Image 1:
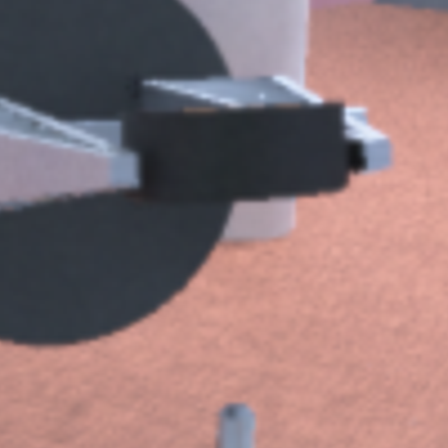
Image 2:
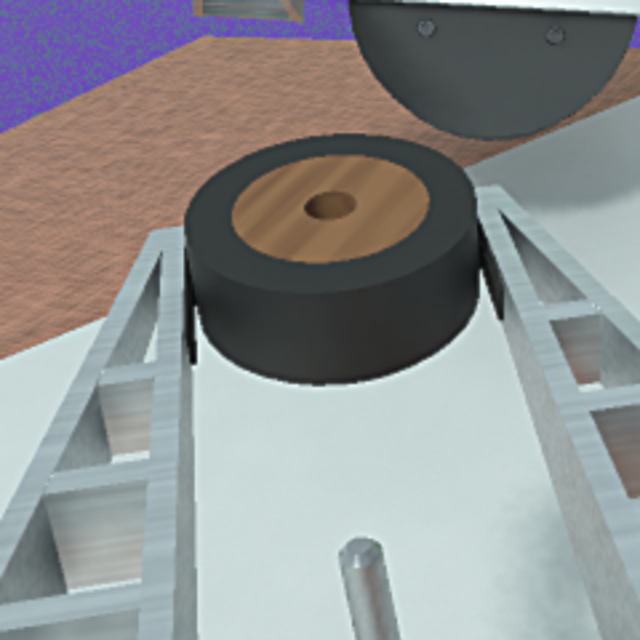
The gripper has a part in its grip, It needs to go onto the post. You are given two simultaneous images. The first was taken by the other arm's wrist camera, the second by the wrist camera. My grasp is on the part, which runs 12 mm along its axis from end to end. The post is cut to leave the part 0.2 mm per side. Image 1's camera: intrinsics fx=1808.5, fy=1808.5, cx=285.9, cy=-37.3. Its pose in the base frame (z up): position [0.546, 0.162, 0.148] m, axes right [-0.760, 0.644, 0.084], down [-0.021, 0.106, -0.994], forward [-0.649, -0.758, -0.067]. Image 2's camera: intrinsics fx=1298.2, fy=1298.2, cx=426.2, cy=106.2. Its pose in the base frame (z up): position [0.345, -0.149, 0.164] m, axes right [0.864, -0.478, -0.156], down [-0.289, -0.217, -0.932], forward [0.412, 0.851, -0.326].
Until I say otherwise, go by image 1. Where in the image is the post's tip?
(237, 405)
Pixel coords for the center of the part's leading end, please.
(236, 195)
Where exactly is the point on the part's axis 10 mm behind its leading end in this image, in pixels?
(233, 122)
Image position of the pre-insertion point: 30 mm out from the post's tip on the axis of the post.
(255, 194)
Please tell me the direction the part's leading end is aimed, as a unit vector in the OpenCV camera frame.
[0.05, 1.00, -0.07]
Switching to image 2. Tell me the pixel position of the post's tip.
(358, 545)
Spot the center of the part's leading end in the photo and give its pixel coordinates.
(340, 298)
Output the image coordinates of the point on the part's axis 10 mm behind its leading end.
(332, 222)
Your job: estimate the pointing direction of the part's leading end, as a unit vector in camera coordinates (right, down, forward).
[0.05, 0.88, 0.47]
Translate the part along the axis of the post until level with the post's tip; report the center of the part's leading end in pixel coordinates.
(386, 525)
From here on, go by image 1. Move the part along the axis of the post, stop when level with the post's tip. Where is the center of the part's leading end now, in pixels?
(218, 412)
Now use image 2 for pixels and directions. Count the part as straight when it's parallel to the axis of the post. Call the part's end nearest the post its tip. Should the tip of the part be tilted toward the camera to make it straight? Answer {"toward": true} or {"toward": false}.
{"toward": true}
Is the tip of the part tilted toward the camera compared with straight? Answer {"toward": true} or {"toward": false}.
{"toward": false}
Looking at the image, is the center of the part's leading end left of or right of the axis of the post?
right
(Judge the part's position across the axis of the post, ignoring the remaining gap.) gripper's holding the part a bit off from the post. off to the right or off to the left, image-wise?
to the right
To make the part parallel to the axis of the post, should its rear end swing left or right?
left
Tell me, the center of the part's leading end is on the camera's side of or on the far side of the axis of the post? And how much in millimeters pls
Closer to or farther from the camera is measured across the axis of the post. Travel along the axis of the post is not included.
far side, 2.3 mm
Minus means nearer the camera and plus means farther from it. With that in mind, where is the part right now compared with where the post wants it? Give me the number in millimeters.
+2.3 mm
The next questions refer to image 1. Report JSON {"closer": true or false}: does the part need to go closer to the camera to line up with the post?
{"closer": false}
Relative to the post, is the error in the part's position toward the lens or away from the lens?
Toward the lens
